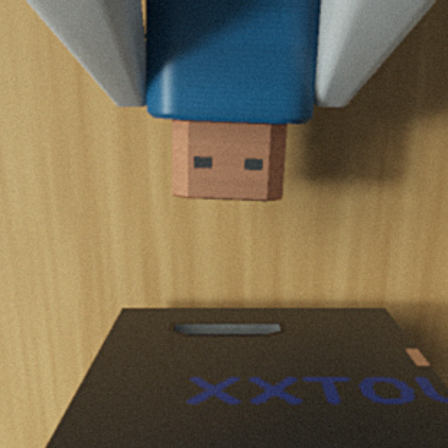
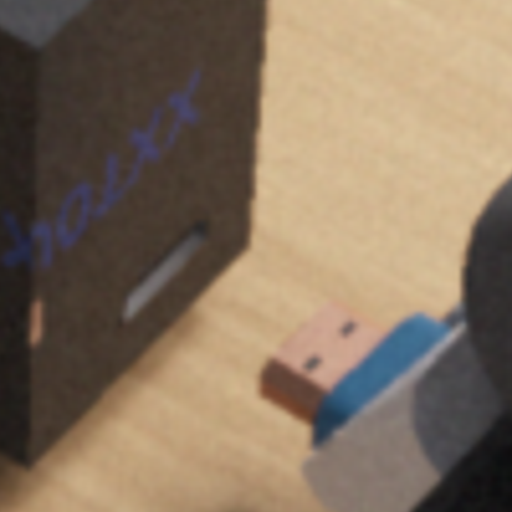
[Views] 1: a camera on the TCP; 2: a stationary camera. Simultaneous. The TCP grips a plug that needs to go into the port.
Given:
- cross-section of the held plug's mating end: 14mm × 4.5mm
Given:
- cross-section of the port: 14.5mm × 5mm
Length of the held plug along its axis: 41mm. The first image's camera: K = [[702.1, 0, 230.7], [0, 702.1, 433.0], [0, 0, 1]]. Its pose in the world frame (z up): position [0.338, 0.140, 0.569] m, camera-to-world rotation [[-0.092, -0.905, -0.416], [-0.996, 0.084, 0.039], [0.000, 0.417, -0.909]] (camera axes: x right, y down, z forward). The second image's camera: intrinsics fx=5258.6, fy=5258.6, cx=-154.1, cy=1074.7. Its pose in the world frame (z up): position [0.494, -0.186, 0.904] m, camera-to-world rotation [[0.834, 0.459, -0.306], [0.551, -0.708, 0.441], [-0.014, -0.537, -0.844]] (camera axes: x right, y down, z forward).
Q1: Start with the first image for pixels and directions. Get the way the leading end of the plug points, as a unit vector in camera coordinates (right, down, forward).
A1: [-0.04, 0.90, 0.44]
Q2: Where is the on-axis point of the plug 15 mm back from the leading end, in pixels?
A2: [231, 64]
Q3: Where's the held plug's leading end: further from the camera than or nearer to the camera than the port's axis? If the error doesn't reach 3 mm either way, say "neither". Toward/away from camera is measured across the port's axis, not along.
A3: neither
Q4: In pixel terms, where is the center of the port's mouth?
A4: [227, 329]
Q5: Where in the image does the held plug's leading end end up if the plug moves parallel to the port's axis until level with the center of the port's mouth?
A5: [227, 329]
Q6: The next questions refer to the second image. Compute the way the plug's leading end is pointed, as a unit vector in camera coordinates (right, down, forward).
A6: [-0.76, -0.53, 0.38]
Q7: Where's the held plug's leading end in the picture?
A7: [297, 340]
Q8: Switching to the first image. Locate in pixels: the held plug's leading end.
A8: [227, 197]
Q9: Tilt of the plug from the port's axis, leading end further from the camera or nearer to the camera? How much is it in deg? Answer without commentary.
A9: 1.2 degrees further
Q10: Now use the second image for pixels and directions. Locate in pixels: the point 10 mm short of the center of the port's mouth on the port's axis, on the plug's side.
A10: [242, 308]
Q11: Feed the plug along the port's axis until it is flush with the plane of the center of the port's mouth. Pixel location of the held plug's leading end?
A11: [167, 264]
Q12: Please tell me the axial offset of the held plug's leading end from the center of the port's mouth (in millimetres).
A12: 17.2
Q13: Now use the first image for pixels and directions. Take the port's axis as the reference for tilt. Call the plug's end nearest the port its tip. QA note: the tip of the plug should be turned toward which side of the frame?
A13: Right
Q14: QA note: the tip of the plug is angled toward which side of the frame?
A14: Left
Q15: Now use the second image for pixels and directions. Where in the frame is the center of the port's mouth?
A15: [167, 264]
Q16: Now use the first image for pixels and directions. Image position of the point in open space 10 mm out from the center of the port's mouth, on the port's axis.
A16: [226, 255]
